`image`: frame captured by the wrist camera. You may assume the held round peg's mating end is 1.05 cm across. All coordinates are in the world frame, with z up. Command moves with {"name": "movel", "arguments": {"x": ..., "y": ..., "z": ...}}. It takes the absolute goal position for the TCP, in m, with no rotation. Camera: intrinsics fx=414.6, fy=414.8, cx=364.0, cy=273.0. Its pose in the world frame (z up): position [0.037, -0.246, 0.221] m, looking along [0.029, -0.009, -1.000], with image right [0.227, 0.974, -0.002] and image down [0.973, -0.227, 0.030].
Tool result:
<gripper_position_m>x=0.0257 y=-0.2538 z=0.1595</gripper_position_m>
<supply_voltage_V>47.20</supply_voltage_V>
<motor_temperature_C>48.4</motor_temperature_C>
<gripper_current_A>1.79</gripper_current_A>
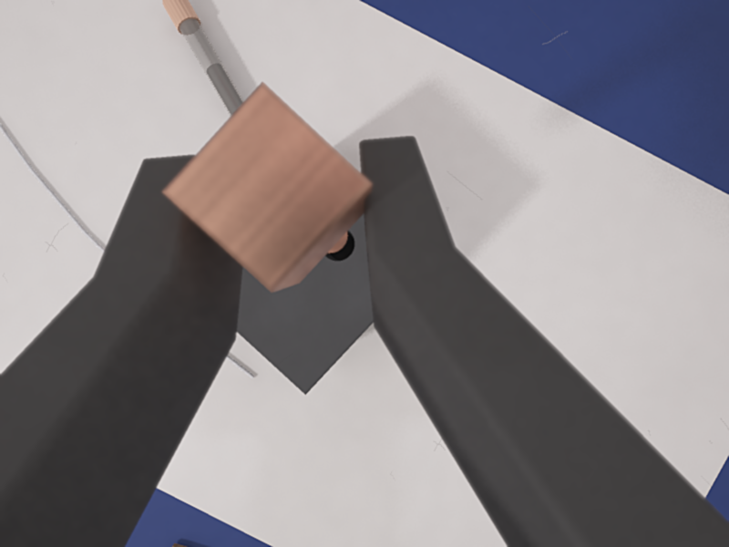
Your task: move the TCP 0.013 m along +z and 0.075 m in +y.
{"name": "movel", "arguments": {"x": 0.0257, "y": -0.1788, "z": 0.1725}}

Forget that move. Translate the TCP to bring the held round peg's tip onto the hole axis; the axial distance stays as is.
{"name": "movel", "arguments": {"x": 0.0266, "y": -0.2543, "z": 0.1595}}
